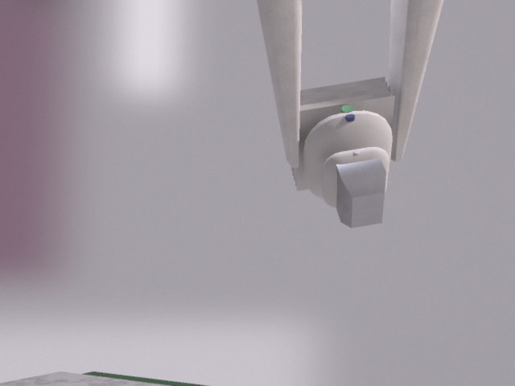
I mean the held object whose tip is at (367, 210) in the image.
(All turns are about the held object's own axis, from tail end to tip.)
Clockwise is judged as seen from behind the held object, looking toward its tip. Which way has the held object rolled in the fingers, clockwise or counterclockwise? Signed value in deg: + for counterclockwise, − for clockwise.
-8
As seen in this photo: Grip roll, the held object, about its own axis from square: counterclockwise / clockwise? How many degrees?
Counterclockwise, 8°
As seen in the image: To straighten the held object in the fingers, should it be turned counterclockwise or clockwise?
Clockwise
